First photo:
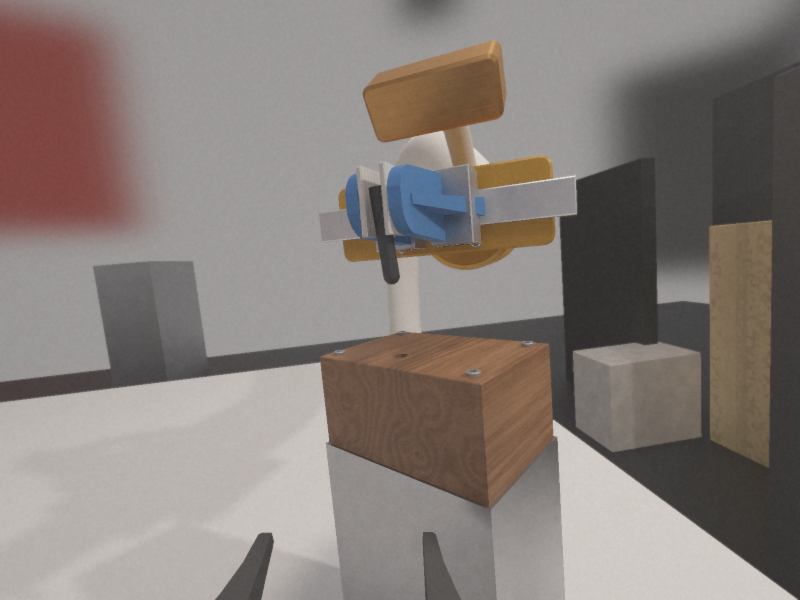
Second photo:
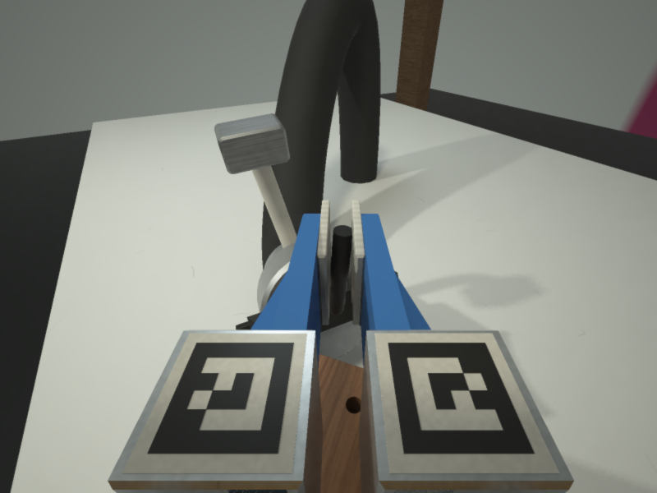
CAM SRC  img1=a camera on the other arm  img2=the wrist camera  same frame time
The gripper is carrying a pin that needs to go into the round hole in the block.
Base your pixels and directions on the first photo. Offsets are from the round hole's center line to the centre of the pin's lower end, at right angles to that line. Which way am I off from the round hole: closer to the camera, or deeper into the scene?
Closer to the camera.

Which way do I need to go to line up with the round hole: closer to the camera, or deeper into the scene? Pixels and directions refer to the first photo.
Deeper into the scene.

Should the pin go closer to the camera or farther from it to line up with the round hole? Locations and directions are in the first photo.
Farther

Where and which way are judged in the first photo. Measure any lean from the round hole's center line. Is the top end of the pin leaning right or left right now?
Left

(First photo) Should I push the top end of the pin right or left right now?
Right
